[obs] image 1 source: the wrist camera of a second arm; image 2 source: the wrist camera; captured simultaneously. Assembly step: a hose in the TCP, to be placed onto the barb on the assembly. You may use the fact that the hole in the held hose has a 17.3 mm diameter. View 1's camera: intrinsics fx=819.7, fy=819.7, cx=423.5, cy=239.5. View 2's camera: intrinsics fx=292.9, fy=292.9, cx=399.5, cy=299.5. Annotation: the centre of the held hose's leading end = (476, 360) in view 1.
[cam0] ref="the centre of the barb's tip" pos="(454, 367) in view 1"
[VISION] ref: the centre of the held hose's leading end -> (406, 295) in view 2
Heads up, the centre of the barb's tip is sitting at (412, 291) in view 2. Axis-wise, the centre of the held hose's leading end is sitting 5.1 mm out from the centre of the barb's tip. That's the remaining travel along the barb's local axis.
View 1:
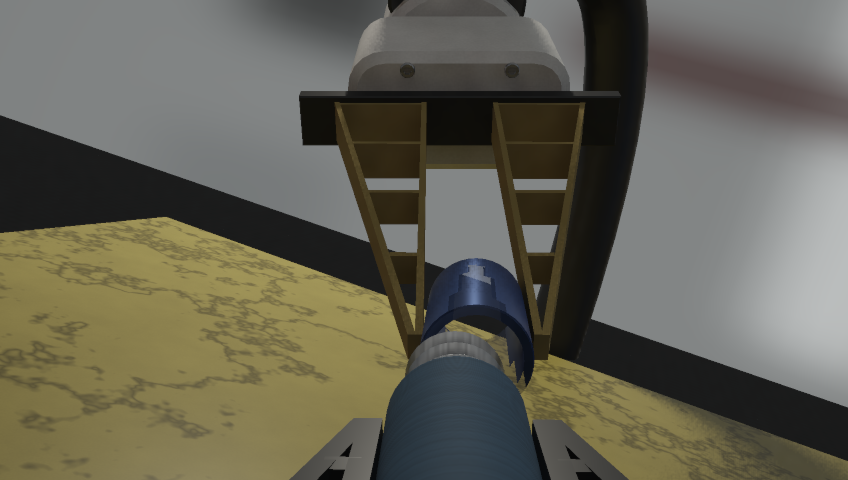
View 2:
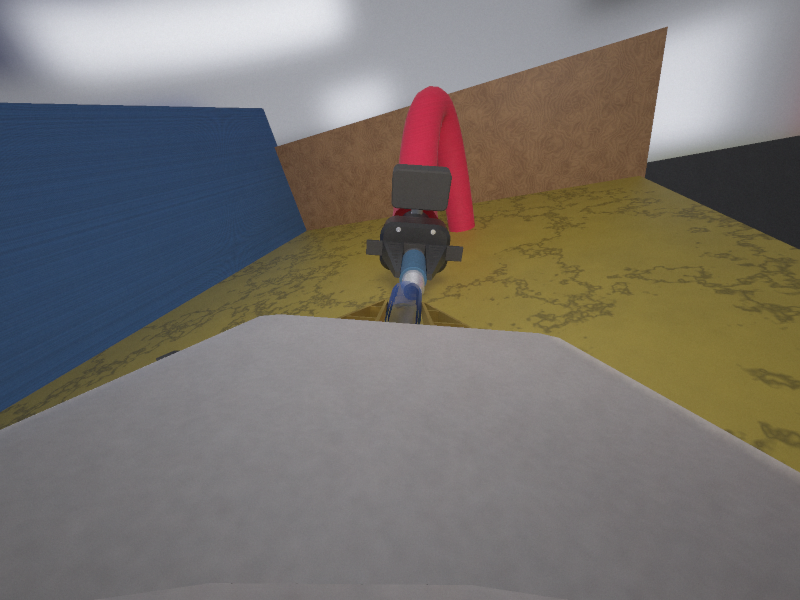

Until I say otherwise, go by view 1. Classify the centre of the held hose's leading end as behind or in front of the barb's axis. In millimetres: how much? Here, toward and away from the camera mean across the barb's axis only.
0.9 mm behind
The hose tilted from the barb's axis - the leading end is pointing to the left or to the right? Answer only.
left
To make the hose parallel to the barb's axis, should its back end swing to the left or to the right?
left
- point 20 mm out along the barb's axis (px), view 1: (452, 330)
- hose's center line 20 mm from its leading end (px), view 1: (475, 325)
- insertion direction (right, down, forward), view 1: [-0.02, 0.22, -0.98]
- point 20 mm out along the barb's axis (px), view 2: (412, 304)
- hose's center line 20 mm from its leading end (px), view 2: (404, 308)
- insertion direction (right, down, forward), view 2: [0.05, -0.43, 0.90]
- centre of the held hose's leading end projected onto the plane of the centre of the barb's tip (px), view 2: (406, 292)
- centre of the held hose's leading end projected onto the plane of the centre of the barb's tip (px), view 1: (477, 371)
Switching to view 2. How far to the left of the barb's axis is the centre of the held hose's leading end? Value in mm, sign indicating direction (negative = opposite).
4.1
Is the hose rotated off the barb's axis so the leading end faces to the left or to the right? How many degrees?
2 degrees right
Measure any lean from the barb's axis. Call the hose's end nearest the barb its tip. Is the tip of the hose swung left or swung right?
It's swung right.
